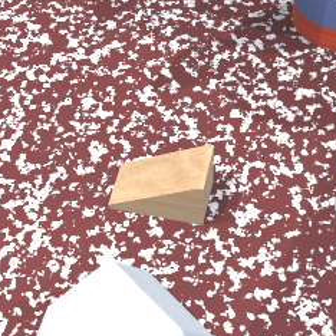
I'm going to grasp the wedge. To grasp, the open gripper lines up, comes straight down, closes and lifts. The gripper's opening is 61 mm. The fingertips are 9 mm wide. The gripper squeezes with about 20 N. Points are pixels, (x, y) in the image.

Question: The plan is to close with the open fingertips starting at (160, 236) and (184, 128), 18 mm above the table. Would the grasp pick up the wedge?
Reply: Yes
